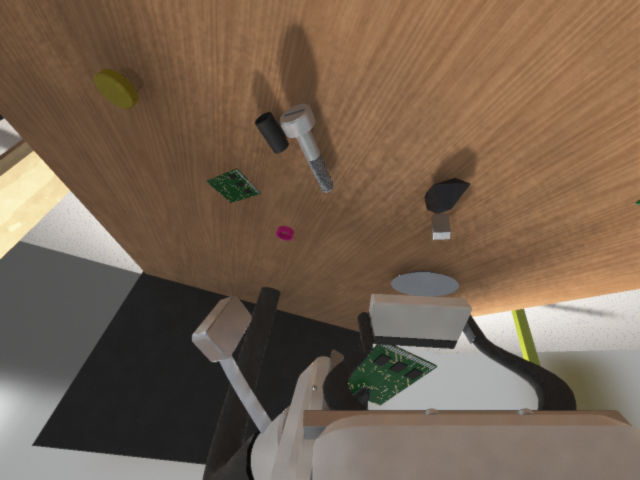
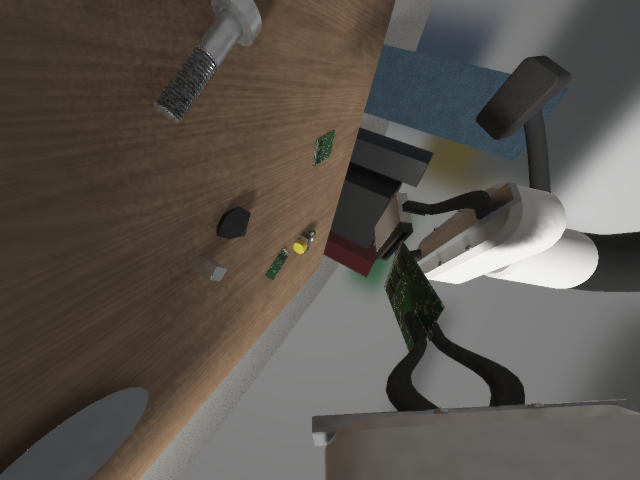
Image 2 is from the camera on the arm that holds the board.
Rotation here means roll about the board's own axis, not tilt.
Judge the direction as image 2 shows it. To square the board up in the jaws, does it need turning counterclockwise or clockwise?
counterclockwise
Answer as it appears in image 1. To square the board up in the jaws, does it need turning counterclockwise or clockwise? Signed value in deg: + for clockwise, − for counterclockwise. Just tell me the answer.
9
